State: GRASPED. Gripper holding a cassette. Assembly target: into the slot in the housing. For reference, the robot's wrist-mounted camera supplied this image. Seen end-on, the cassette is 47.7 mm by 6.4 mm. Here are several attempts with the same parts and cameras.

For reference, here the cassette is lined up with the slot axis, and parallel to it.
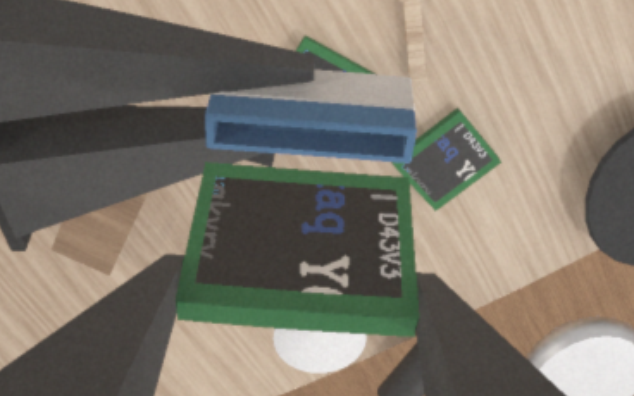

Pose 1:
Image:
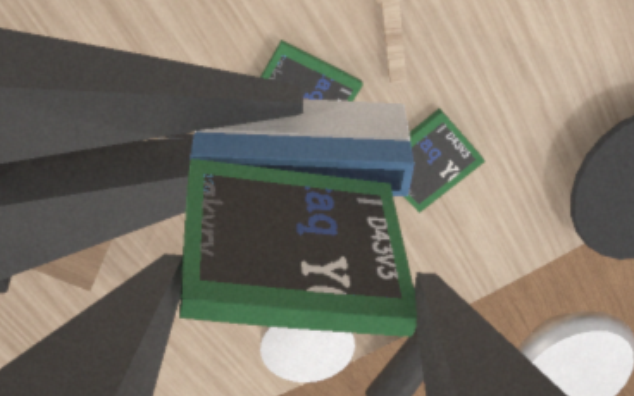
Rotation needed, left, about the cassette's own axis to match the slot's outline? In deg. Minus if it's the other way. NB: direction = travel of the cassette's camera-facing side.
10
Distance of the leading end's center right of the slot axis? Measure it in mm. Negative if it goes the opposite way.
-2.8
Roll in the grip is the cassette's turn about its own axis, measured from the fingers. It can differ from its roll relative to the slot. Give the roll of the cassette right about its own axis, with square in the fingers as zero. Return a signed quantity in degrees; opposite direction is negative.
9
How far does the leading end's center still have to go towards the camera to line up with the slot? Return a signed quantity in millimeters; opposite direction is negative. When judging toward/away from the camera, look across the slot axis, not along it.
-0.2
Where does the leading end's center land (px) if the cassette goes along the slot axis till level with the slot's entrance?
(290, 176)
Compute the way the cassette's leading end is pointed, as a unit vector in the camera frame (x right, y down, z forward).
[-0.10, -0.63, 0.77]
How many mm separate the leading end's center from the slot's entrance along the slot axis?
1.6 mm
